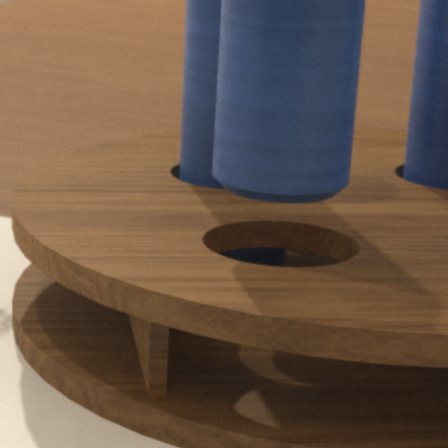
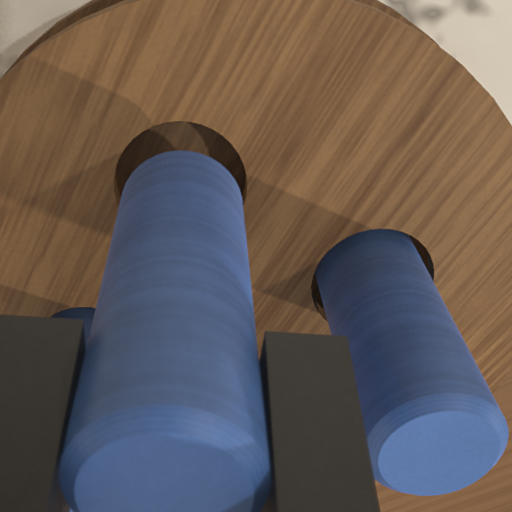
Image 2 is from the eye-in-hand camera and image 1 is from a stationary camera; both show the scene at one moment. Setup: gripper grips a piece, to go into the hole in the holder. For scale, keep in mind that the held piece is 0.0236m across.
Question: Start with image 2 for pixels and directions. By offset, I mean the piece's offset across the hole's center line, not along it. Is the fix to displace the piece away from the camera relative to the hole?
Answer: Yes
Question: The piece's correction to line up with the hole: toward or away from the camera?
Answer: Away
